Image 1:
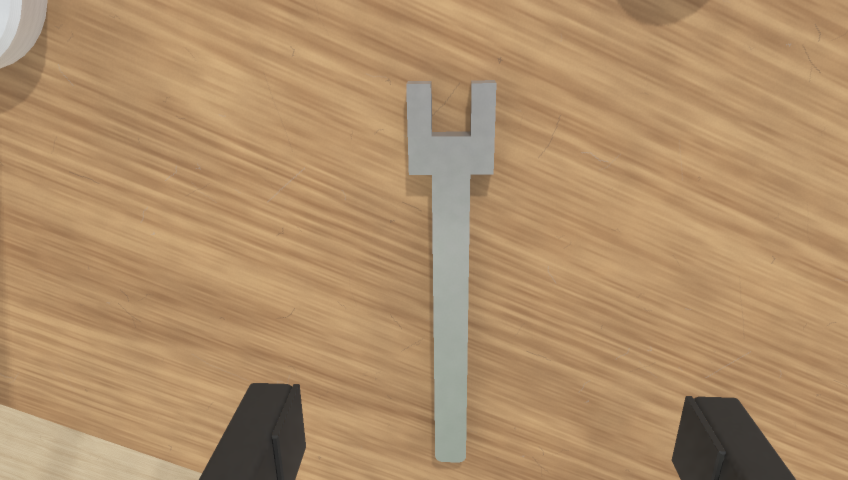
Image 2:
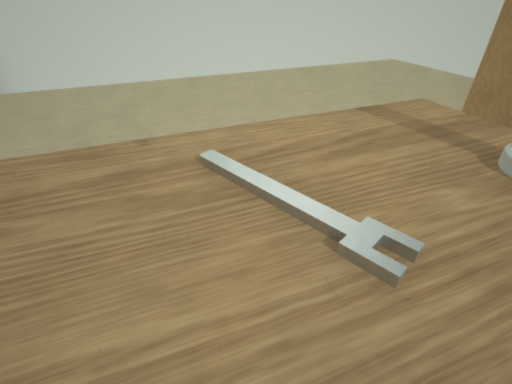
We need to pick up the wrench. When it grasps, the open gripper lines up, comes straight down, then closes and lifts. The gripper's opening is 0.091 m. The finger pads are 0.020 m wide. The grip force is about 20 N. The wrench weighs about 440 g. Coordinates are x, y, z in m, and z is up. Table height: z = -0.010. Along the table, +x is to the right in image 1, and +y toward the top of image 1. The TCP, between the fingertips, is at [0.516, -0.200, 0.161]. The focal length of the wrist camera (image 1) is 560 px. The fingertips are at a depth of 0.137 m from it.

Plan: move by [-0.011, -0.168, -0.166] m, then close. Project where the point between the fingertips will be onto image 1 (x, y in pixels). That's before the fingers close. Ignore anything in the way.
[443, 453]

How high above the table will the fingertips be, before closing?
0.005 m

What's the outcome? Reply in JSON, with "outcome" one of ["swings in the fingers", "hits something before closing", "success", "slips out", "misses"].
{"outcome": "swings in the fingers"}

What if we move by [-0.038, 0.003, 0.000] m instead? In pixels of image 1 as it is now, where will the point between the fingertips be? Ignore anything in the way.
[334, 408]

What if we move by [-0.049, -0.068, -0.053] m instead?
[344, 464]

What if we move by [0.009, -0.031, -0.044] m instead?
[502, 407]

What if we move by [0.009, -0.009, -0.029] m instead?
[512, 379]
